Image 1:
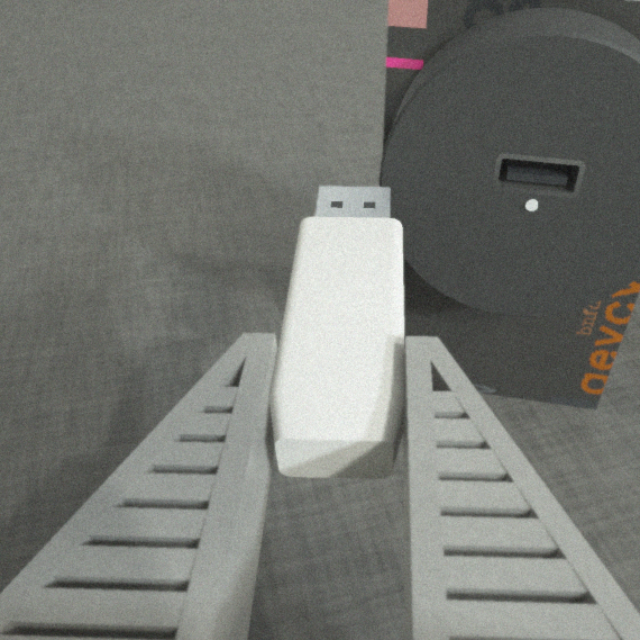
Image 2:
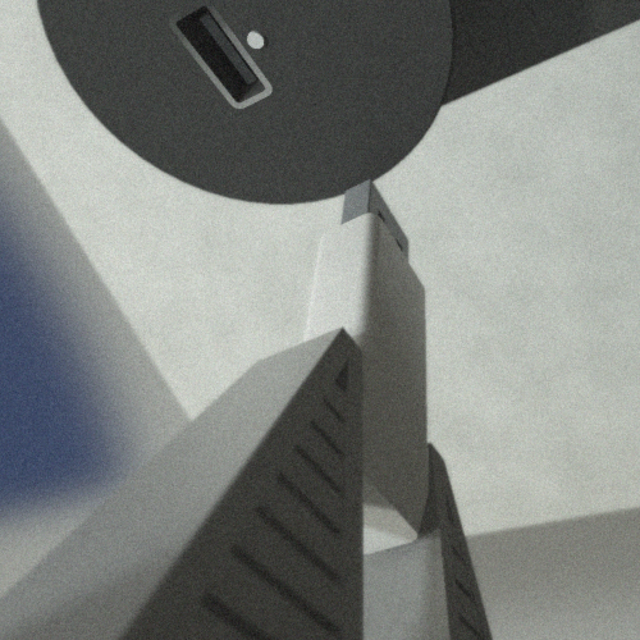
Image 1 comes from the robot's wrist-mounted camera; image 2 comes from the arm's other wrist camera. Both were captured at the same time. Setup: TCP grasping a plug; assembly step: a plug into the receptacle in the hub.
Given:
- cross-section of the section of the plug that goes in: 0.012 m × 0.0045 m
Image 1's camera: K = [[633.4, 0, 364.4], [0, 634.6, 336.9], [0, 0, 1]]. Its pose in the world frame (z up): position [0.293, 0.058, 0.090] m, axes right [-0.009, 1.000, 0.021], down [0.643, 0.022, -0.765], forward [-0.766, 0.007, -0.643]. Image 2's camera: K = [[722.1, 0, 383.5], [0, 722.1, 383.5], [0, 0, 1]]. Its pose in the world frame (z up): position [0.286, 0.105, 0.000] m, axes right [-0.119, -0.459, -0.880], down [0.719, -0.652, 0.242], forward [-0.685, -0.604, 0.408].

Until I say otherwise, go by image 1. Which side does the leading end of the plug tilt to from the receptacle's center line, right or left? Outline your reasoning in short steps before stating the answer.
Leading end at [354, 197]
50 mm back along its center line: [336, 438]
If it were straight, that would be at [265, 406]
The difference has a component of 71.4 px right
At about 8.82 px/mm, that's 71.4 / 8.82 = 8.1 mm
Its tail end leans asin(8.1 / 50) = 9° that way, so its leading end points left
=> left
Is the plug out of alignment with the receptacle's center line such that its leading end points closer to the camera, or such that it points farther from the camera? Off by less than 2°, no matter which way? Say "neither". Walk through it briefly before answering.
Leading end at [354, 197]
50 mm back along its center line: [336, 438]
If it were straight, that would be at [265, 406]
The difference has a component of 22.4 px farther from the camera
At about 5.92 px/mm, that's 22.4 / 5.92 = 3.8 mm
Its tail end leans asin(3.8 / 50) = 4° that way, so its leading end points closer to the camera
=> closer
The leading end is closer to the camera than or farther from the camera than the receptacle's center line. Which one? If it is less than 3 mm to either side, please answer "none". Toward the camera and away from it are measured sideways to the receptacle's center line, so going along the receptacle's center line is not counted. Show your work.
Image 1: leading end at [354, 197], receptacle at [537, 175]
Image 2: leading end at [377, 216], receptacle at [222, 57]
Let g be the gap along the axis, d the offset away from image 1's camera, and s the offset to the right in image 1
s ≈ -28.9 mm
In image 1 it looks 0.2 mm out along the axis: 0.43 g + 0.86 d + 0.28 s = 0.2
In image 2 it looks 12.3 mm out along the axis: 0.56 g - 0.62 d - 0.56 s = 12.3
Solving: g = 2.4 mm, d = 8.4 mm
=> farther
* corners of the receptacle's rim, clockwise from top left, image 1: [501, 158], [580, 165], [573, 193], [497, 185]
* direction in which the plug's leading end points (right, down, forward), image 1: [0.03, -0.71, 0.71]
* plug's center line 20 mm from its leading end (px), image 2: [372, 301]
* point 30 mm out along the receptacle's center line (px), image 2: [173, 226]
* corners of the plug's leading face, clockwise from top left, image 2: [344, 190], [371, 177], [410, 241], [384, 252]
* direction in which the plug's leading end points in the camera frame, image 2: [0.03, -0.71, 0.71]
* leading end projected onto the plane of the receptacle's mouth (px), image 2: [378, 205]
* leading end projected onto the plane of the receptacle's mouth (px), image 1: [357, 190]
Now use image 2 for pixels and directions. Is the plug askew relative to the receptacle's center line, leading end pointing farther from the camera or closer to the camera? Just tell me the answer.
farther
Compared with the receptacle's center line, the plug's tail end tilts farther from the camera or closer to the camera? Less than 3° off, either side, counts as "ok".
closer
